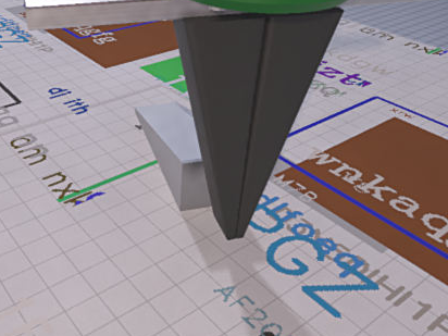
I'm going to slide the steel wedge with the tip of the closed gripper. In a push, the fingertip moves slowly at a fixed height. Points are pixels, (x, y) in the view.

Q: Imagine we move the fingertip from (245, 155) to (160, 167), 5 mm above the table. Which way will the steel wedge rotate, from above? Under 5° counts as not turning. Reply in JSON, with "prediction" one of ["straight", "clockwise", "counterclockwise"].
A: {"prediction": "clockwise"}
